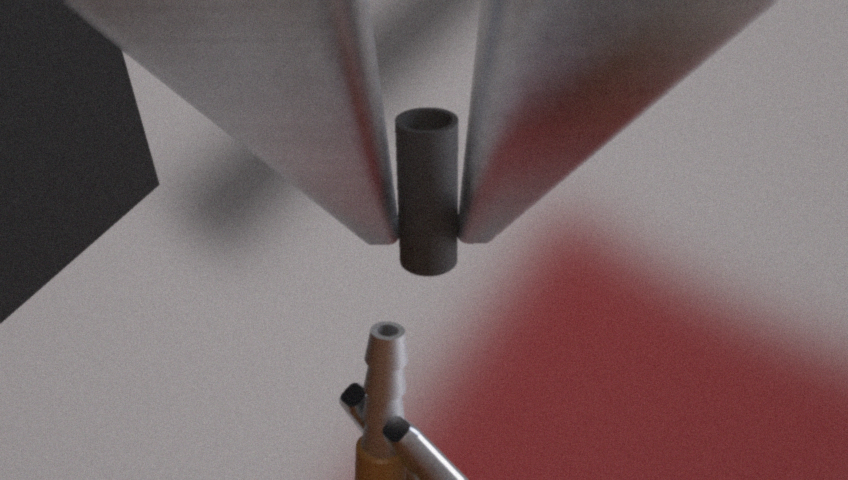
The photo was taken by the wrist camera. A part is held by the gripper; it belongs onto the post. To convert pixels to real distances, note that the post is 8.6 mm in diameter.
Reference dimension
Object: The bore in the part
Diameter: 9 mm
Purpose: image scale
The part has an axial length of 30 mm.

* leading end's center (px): x=428, y=261
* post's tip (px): x=387, y=330
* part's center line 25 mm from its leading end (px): x=426, y=144
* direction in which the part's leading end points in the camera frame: [0.02, 0.86, 0.52]
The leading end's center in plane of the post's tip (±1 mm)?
no
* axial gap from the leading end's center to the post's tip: 12.7 mm
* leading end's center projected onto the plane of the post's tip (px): x=424, y=317
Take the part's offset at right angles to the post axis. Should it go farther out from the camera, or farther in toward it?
Farther in toward the camera, 5.8 mm.
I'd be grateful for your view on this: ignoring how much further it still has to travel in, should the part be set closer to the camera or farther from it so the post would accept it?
closer
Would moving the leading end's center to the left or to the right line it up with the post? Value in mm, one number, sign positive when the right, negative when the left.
-7.1
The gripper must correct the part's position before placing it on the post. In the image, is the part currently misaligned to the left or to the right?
To the right
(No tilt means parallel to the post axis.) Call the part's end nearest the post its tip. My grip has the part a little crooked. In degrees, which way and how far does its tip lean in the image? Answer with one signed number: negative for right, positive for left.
-4.3°
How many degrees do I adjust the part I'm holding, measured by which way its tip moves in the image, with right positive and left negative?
-4.3°
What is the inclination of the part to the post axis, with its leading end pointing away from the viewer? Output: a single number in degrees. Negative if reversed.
6.0
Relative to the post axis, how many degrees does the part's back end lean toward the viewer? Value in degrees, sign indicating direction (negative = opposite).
6.0
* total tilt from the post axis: 7.3 degrees
